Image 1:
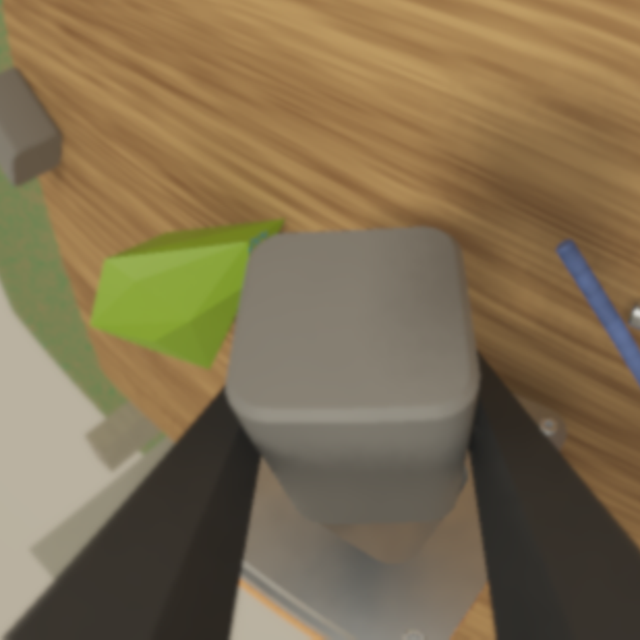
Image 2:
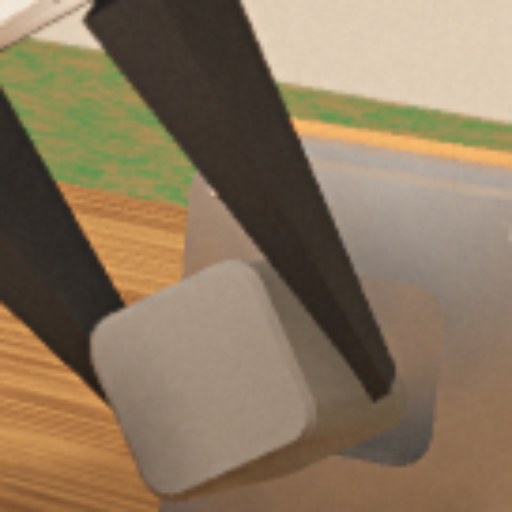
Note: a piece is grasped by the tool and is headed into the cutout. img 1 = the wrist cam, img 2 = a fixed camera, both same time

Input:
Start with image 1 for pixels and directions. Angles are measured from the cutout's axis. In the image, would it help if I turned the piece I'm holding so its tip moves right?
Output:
No
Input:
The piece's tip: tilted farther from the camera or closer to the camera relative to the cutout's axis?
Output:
Farther
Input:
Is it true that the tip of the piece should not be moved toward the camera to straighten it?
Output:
No
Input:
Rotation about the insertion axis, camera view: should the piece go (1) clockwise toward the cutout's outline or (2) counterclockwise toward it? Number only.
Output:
1
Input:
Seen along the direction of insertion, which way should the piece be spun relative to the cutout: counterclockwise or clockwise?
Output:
It should be spun clockwise.
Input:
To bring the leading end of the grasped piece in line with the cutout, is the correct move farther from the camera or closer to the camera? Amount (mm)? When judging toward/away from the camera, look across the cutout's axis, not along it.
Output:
Farther, 4.0 mm
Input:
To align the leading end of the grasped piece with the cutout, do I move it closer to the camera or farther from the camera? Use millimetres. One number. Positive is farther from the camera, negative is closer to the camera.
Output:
4.0
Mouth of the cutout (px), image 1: [381, 484]
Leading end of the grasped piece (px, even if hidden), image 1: [375, 451]
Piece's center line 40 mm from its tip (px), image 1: [356, 342]
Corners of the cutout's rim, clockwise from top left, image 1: [363, 406], [478, 466], [402, 574], [279, 496]
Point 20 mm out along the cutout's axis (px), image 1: [383, 440]
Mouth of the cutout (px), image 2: [347, 365]
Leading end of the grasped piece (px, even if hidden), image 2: [302, 368]
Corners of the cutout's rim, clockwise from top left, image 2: [268, 258], [449, 290], [427, 473], [250, 437]
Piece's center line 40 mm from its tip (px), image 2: [216, 379]
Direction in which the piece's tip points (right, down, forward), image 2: [0.42, 0.00, 0.91]
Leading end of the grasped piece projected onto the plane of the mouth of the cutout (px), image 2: [345, 340]
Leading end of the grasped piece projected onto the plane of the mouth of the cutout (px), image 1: [373, 499]
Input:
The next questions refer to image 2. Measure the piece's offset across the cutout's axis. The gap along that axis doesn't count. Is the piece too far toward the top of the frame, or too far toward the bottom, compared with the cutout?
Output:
Too far toward the top
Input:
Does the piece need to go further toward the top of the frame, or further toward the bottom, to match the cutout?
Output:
Further toward the bottom
